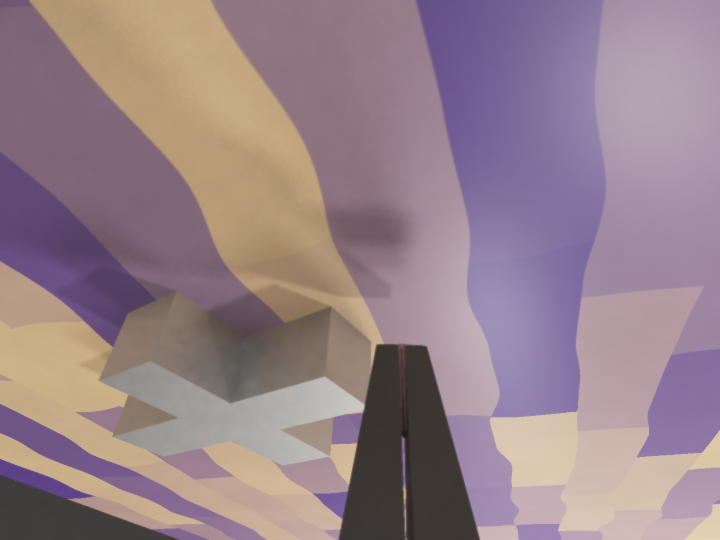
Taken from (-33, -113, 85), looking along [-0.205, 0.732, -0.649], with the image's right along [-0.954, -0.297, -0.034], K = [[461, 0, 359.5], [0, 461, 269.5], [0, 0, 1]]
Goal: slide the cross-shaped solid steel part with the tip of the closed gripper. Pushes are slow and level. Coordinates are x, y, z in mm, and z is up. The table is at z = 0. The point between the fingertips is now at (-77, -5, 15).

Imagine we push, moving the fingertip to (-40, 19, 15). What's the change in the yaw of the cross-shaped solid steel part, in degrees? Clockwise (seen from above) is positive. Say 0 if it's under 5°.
-17
